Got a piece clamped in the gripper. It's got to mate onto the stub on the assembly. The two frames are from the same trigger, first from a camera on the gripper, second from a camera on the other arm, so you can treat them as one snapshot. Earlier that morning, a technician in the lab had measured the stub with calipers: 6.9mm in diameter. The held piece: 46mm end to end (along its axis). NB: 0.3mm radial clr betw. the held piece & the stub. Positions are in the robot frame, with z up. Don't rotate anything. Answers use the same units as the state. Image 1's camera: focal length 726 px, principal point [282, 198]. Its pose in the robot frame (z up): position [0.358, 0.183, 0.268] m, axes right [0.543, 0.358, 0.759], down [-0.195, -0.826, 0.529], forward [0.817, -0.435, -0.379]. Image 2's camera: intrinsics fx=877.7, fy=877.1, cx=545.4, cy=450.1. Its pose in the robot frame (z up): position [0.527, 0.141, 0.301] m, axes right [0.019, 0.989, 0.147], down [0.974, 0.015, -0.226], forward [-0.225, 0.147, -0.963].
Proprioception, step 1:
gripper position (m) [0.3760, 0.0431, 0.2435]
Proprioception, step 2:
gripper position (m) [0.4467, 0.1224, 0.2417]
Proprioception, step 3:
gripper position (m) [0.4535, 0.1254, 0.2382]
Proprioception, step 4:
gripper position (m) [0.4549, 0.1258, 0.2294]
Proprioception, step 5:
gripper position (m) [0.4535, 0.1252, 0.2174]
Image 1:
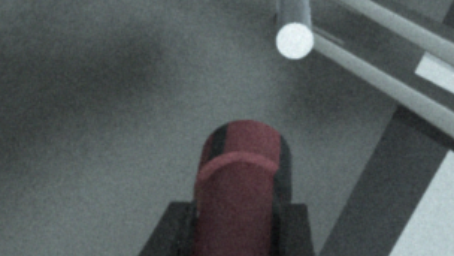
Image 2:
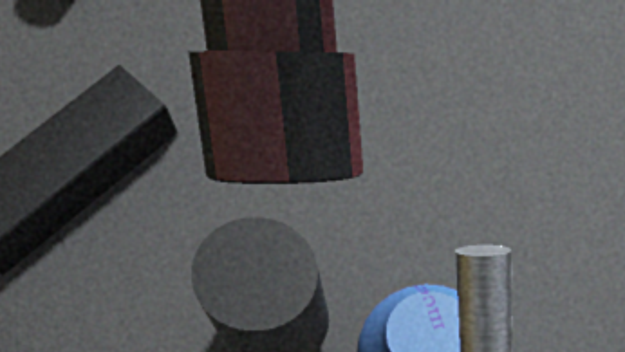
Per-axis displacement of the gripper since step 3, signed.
[0.0000, -0.0002, -0.0208]

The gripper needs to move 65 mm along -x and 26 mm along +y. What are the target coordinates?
[0.3885, 0.1512, 0.2174]

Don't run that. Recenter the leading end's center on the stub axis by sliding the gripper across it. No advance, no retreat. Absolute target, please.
[0.4529, 0.1480, 0.2194]
